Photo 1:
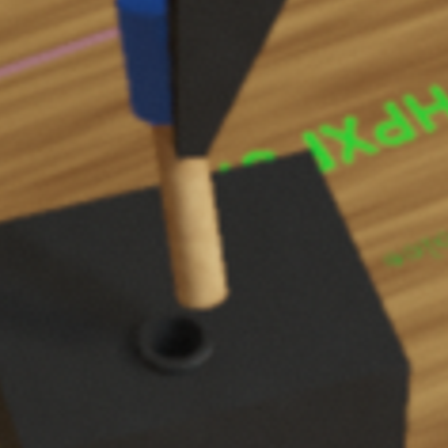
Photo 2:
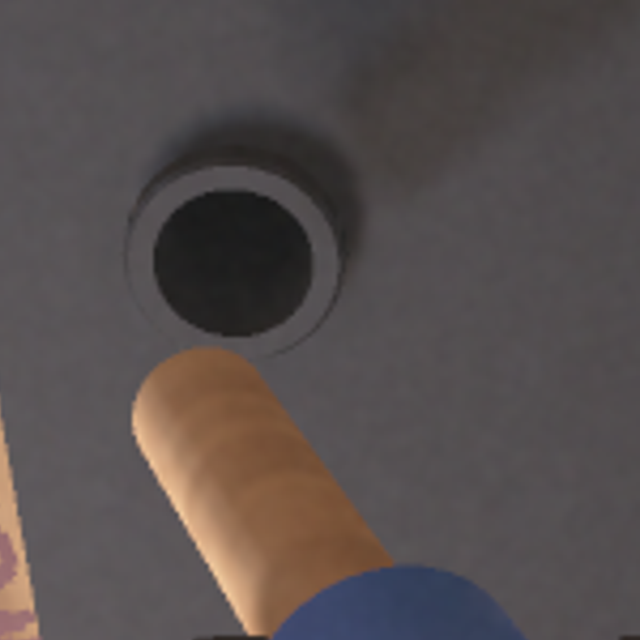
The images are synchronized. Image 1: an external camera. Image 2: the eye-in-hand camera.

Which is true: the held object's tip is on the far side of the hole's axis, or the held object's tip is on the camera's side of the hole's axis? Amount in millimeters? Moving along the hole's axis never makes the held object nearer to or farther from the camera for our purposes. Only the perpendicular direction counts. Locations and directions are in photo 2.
Far side, 5 mm

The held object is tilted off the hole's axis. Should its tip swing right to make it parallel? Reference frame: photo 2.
Yes

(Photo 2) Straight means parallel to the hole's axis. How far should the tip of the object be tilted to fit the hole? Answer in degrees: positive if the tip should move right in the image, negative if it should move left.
+17°

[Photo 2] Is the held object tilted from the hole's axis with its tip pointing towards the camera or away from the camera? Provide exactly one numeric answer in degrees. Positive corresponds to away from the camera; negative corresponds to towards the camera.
6

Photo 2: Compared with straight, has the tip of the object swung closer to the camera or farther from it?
farther
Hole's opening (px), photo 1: (175, 337)
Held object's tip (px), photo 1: (201, 294)
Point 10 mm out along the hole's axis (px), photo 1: (174, 300)
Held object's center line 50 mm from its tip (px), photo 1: (163, 34)
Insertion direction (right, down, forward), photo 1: [0.01, 0.59, 0.81]
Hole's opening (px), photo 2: (233, 264)
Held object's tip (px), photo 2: (201, 412)
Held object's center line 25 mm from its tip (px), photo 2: (316, 591)
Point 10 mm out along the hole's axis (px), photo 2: (222, 330)
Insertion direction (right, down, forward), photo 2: [0.00, -0.43, 0.90]
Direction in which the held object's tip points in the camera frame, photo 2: [-0.32, -0.37, 0.88]
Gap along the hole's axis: 12 mm
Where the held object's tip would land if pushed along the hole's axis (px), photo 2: (215, 331)
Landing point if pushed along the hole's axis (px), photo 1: (202, 338)

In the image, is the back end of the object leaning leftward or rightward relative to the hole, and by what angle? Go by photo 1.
Leftward, 6°

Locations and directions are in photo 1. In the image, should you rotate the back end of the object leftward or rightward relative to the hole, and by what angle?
Rightward, 6°
